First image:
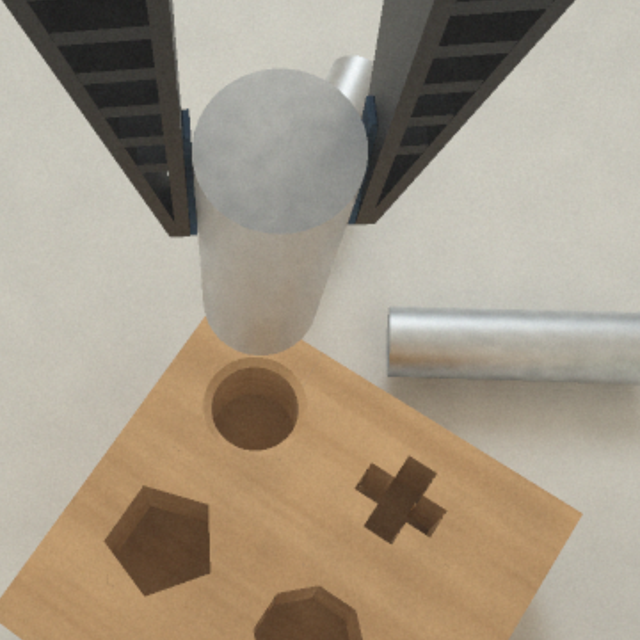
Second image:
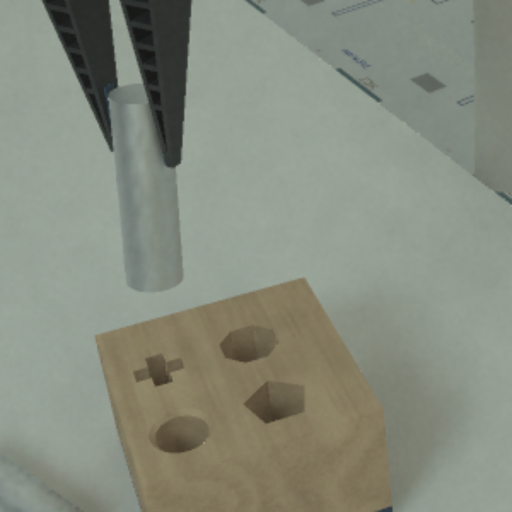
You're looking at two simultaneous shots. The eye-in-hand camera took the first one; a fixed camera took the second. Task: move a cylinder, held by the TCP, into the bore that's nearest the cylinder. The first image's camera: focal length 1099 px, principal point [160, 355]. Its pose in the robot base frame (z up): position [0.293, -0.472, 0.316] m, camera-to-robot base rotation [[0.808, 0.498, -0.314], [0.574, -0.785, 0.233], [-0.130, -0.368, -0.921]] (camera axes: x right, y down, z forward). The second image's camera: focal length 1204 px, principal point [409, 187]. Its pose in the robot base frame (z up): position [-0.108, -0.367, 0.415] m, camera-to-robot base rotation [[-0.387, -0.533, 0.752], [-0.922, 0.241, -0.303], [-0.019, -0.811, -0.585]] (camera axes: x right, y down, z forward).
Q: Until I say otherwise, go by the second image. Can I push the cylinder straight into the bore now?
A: Not yet. Tilt the cylinder's rear end 5.6° to the left and 5.2° toward the viewer, pivoting on its leading end. Move the cylinder 1.4 mm to the left. Then slide it straight in.
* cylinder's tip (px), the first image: [260, 299]
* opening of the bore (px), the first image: [255, 406]
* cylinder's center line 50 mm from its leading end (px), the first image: [271, 210]
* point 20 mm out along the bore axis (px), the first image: [256, 381]
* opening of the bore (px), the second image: [181, 430]
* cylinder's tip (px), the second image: [154, 278]
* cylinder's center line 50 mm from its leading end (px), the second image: [144, 152]
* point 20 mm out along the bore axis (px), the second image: [173, 391]
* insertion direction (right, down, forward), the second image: [0.05, 0.85, 0.52]
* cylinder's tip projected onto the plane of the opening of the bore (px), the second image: [184, 428]
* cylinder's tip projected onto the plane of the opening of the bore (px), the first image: [252, 411]
